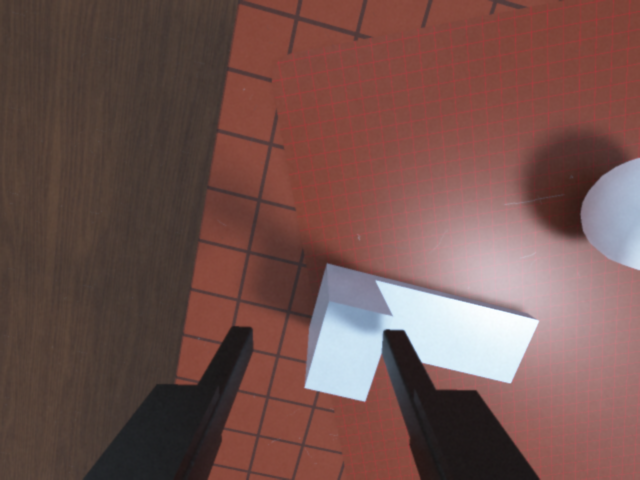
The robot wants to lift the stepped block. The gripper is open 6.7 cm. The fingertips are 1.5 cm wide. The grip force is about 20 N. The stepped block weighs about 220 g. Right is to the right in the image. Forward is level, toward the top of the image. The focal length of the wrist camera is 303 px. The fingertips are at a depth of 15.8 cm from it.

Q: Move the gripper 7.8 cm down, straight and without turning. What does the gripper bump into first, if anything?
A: The stepped block

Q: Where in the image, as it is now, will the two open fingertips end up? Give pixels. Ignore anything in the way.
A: (275, 285) and (362, 286)
